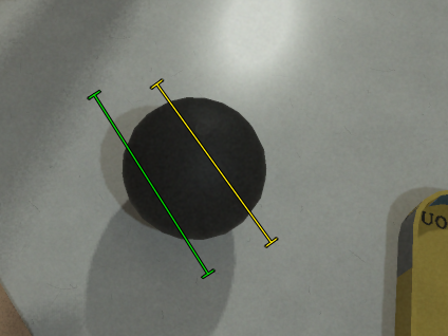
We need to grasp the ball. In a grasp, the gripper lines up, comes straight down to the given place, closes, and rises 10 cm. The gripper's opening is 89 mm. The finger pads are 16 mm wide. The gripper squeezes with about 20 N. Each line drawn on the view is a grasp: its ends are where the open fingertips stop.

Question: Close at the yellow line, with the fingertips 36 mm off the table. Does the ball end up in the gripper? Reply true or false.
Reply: true
